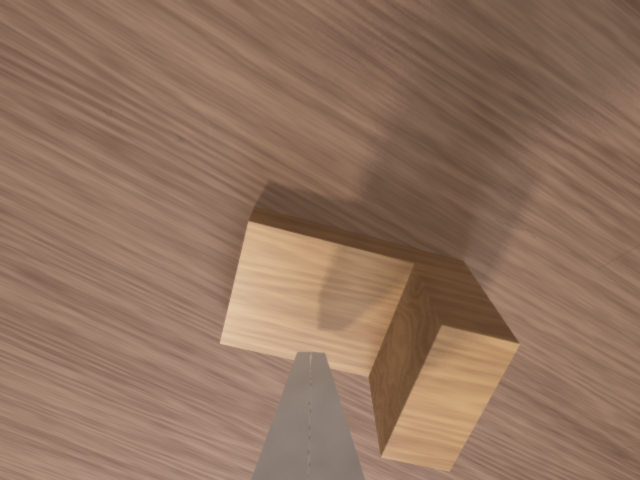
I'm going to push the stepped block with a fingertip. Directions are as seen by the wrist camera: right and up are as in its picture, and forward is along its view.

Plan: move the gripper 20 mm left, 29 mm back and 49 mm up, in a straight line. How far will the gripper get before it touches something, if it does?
All the way
